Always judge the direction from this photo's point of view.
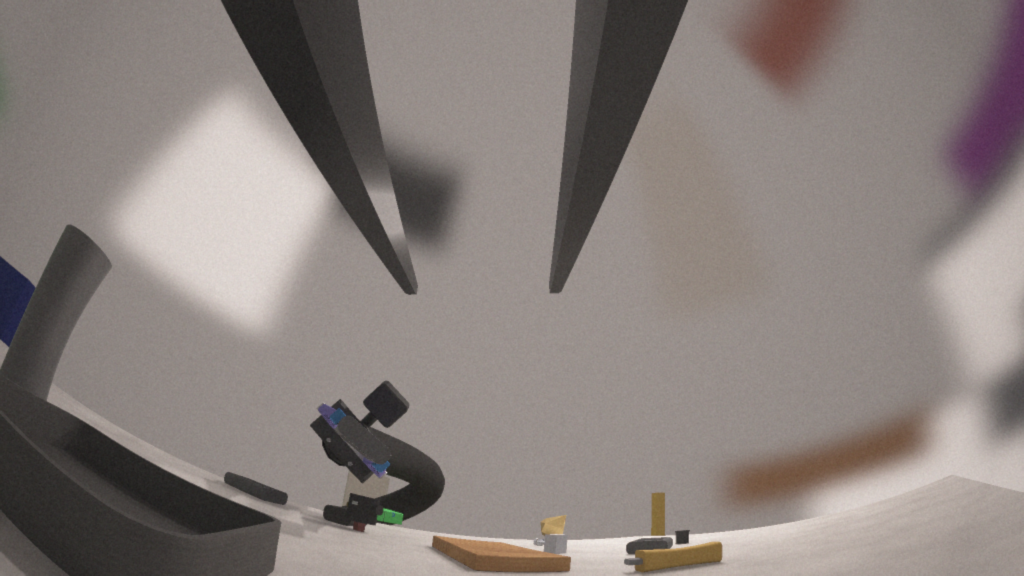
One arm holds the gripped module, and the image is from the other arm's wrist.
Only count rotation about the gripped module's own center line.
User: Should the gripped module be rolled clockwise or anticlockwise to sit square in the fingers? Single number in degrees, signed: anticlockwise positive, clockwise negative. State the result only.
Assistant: -7.3

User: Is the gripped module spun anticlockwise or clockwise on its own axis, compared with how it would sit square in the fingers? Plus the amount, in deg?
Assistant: anticlockwise, 7.3°
